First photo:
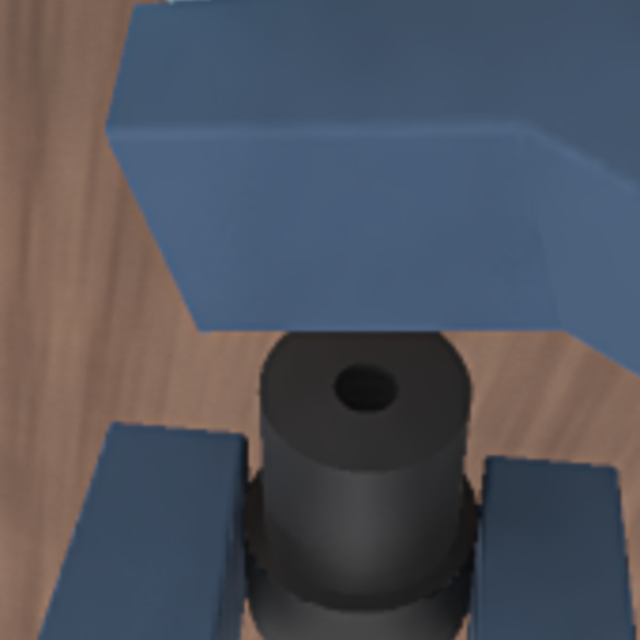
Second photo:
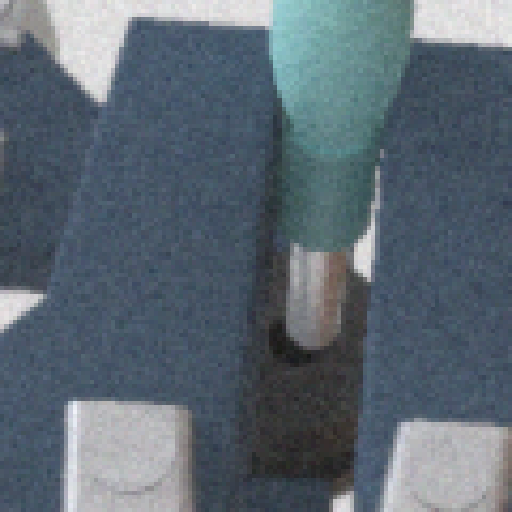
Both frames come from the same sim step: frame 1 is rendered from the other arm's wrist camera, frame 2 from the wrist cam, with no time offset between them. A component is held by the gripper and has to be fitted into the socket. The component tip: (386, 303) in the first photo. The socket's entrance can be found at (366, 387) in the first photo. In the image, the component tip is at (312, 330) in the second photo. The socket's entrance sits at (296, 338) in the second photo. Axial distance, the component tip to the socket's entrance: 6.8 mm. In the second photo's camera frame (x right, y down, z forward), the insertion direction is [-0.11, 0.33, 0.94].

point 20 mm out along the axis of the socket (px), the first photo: (374, 160)
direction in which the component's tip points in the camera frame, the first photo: [0.24, 0.58, 0.78]
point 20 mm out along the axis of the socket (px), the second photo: (289, 263)
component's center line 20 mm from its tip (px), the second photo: (330, 147)
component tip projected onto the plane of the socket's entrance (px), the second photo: (313, 352)
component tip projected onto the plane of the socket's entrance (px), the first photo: (383, 372)

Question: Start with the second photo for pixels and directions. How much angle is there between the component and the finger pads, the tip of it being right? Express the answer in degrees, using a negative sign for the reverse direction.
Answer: -2

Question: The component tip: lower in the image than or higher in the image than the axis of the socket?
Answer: lower

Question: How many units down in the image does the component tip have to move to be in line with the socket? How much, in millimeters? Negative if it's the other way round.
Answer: -1.1

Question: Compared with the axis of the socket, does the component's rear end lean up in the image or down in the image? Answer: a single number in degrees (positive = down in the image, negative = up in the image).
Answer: -21

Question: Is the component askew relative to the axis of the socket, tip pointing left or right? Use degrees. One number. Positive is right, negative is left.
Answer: -3

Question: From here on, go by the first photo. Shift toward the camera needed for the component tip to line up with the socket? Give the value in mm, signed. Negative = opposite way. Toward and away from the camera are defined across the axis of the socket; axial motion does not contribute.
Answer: +1.3

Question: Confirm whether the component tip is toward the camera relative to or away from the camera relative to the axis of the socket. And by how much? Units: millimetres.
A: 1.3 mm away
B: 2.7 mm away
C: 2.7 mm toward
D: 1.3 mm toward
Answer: A

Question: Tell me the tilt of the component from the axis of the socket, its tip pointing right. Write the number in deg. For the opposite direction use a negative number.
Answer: +21

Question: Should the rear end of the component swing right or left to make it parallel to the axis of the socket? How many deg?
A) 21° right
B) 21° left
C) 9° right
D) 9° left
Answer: A
